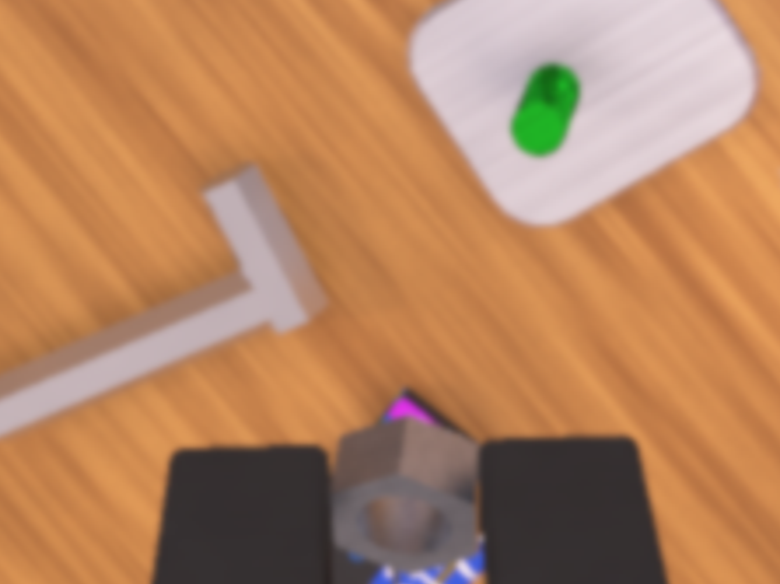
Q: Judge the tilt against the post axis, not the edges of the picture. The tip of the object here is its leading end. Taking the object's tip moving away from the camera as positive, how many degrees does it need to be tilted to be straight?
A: 24°
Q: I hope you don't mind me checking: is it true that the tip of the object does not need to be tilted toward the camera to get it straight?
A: Yes
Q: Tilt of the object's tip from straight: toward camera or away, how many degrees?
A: Toward, 24°
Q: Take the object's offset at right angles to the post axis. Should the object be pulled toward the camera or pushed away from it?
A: pushed
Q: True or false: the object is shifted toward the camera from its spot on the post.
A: True
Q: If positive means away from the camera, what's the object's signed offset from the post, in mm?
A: -3.1 mm
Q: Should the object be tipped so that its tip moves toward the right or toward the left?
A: Its tip should move toward the right.
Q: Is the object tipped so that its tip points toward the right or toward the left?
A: Its tip points toward the left.
